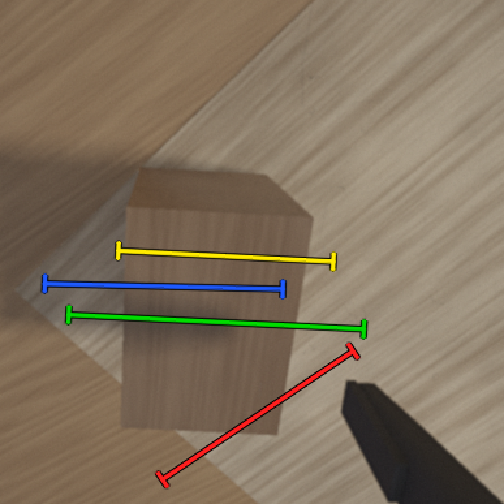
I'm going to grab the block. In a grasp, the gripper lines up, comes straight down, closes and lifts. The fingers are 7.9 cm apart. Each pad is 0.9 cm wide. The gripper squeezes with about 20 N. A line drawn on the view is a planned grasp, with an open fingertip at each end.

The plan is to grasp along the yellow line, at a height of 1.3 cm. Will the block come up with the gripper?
Yes.
